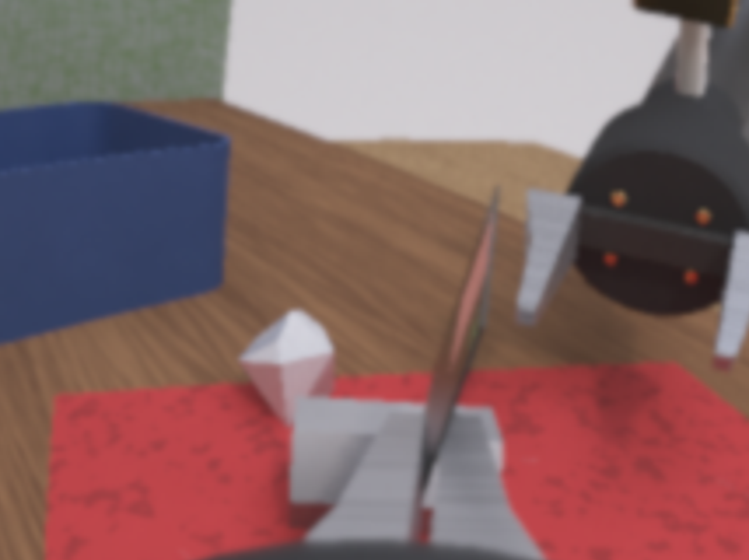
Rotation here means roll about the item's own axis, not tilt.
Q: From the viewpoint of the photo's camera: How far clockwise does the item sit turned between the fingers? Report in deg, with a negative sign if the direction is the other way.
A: 17
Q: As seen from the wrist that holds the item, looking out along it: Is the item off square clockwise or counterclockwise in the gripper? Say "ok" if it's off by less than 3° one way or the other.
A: clockwise
